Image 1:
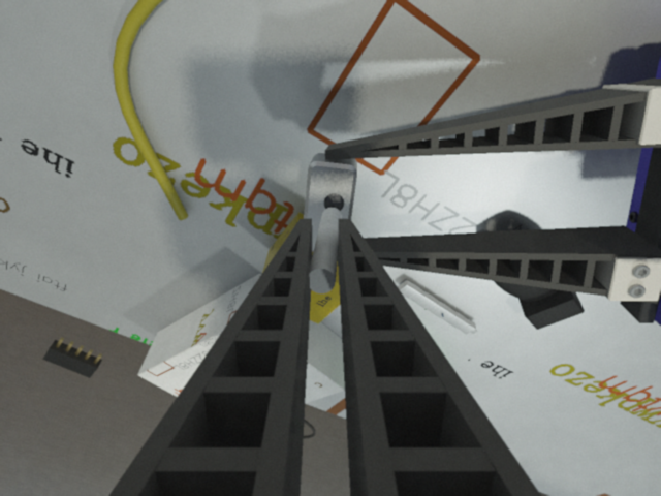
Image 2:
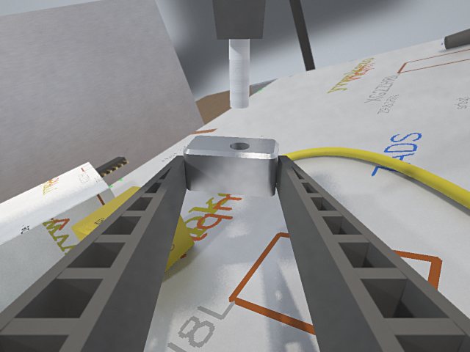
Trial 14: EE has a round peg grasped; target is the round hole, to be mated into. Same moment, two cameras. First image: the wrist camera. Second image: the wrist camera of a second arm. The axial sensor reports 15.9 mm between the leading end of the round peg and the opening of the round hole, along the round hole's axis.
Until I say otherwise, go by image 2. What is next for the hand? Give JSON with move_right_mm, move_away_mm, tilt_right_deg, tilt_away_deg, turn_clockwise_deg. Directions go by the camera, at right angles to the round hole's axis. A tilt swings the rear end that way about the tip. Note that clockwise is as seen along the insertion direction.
{"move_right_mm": 0.1, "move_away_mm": 0.0, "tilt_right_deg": 0, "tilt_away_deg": 0, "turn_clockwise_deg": 0}
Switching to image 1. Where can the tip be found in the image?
[331, 216]
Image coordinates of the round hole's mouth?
[334, 203]
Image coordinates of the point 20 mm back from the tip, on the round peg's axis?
[328, 238]
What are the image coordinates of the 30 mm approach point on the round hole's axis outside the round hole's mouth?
[329, 231]
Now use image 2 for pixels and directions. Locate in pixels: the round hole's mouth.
[239, 146]
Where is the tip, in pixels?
[239, 106]
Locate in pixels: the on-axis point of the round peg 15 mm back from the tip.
[239, 63]
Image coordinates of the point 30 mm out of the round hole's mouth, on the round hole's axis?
[239, 66]
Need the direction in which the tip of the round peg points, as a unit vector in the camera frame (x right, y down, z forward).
[0.02, 0.89, 0.46]
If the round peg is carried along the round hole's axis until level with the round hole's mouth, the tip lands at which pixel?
[239, 146]
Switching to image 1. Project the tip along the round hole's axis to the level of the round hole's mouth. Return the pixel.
[334, 203]
